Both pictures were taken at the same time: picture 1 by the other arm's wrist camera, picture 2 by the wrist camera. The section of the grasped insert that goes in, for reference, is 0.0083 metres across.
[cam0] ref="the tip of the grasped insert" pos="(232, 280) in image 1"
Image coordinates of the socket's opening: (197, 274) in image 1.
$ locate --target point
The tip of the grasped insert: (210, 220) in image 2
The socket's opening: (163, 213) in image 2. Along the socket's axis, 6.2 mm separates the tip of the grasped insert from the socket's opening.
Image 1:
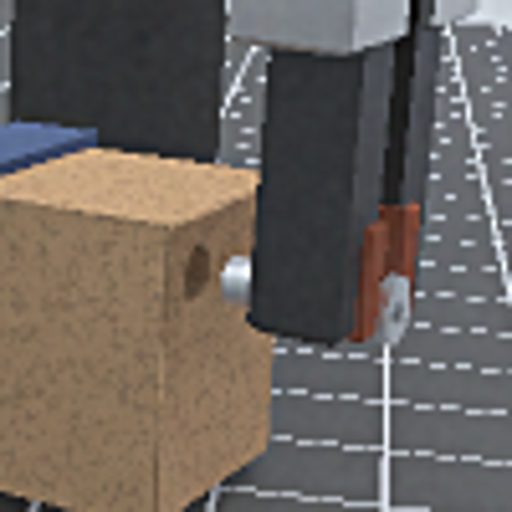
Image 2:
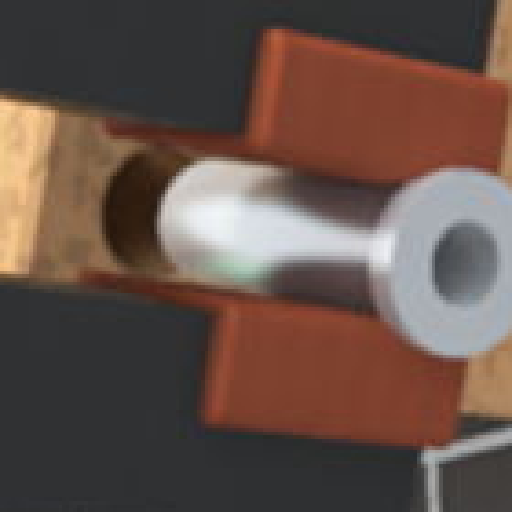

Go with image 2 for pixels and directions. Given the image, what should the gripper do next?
It's lined up and straight, so slide it straight in.
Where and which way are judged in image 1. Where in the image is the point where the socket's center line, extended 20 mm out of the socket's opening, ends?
(312, 294)
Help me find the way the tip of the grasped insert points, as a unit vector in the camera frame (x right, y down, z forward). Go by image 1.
[-0.81, -0.13, 0.58]
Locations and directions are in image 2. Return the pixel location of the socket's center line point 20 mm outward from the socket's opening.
(326, 240)
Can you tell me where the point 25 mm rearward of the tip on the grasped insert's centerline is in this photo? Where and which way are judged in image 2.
(434, 259)
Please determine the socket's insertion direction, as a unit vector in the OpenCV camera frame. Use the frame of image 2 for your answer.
[-0.56, -0.09, 0.82]
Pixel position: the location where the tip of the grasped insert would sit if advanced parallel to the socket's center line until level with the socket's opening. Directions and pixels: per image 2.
(163, 213)
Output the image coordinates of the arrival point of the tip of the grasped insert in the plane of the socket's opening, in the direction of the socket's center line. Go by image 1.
(197, 274)
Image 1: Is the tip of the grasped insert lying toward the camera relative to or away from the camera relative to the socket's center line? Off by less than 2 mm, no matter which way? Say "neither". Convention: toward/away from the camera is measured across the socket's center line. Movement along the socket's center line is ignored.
neither
